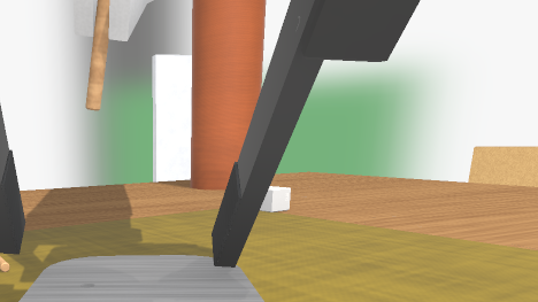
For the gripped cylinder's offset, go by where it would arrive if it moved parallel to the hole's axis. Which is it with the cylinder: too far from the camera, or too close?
Too far from the camera, 4.8 mm.
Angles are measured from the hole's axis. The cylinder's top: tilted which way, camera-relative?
Toward the camera.
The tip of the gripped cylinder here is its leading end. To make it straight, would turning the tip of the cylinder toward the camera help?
Yes
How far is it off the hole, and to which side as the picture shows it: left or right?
3.5 mm to the right
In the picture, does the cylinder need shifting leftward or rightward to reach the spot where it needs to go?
It needs shifting leftward.
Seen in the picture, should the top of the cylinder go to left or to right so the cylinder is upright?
left
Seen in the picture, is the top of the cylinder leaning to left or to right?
right
